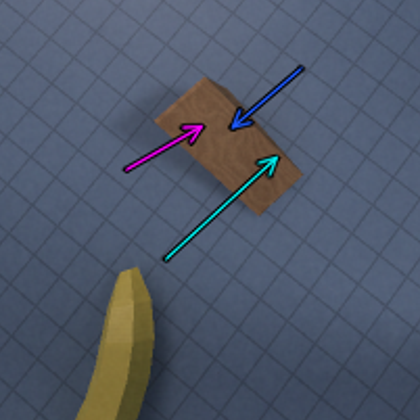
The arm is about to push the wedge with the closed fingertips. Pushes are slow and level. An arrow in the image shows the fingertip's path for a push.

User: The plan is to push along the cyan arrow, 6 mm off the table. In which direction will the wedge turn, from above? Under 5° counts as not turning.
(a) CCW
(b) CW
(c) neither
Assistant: a
